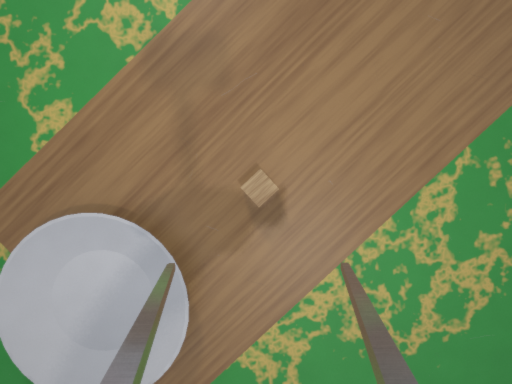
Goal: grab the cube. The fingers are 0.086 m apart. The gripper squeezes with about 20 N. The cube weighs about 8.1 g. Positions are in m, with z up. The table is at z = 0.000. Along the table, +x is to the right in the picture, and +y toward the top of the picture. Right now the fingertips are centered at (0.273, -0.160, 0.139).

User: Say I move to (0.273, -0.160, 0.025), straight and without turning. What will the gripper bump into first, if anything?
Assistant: Nothing
